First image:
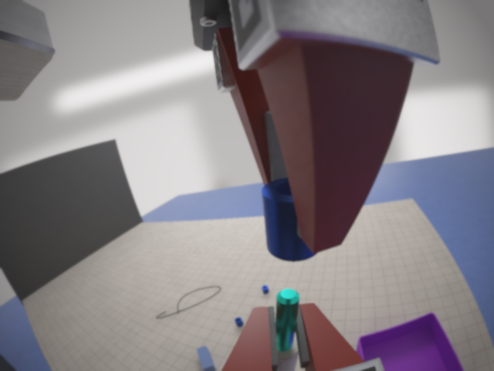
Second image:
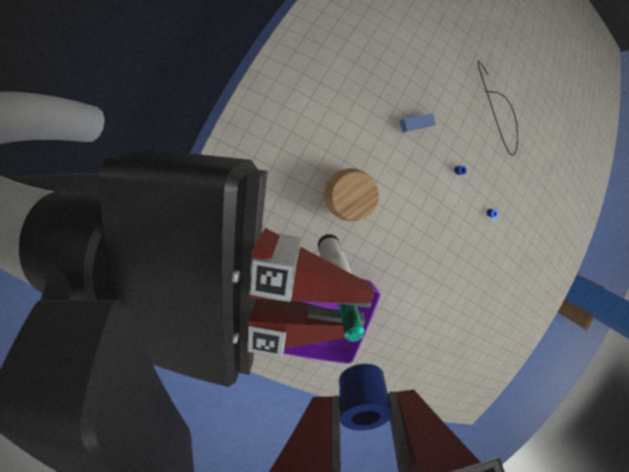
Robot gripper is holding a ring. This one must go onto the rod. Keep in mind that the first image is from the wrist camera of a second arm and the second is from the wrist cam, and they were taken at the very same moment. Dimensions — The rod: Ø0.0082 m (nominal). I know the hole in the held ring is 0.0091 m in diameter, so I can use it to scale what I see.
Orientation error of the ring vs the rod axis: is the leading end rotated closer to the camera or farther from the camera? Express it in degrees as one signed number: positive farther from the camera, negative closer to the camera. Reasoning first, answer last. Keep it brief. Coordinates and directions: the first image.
If it were straight, the ring would be seen about 60° from end-on
It's seen about 53° from end-on
Its rear end leans 60 - 53 = 7° closer to the camera, so its leading end points farther from the camera
So: 7
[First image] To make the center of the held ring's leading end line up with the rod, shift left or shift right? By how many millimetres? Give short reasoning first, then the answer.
Leading end at x=294, y=244, rod at x=288, y=293
Gap along the axis ≈ 21.0 mm
Pushed straight on, it lands at x=291, y=296
Its miss has a component of 2.9 px right
Scale that way ≈ 2.93 px/mm
Offset = 2.9 / 2.93 = 1.0 mm
So: 1.0 mm left
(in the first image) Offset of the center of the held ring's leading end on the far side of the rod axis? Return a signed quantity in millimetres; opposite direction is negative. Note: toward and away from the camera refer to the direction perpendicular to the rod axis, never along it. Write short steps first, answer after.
The first image: leading end at x=294, y=244, rod at x=288, y=293
The second image: leading end at x=361, y=378, rod at x=355, y=336
Let g be the gap along the axis, d the offset away from the first image's camera, and s the offset to the right in the first image
s ≈ 1.0 mm
In the first image it looks 14.3 mm out along the axis: 0.73 g + 0.68 d - 0.01 s = 14.3
In the second image it looks -1.9 mm across the axis (right is positive): 0.81 d - 0.59 s = -1.9
Solving: g = 21.1 mm, d = -1.6 mm
So: -1.6
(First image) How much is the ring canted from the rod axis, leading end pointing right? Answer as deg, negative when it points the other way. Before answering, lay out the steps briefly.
Leading end at x=294, y=244
10 mm back along its center line: x=294, y=214
If it were straight, that would be at x=295, y=211
The difference has a component of 1.2 px left
At about 3.69 px/mm, that's 1.2 / 3.69 = 0.3 mm
Its rear end leans asin(0.3 / 10) = 2° that way, so its leading end points right
So: 2
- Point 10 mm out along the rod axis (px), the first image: x=289, y=270
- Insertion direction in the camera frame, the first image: [0.07, 0.97, 0.23]
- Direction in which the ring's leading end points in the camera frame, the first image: [0.13, 0.93, 0.35]
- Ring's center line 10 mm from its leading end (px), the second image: x=363, y=400
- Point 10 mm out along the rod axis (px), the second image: x=360, y=354
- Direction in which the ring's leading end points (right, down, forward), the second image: [0.07, -0.33, 0.94]
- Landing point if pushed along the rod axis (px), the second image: x=351, y=337
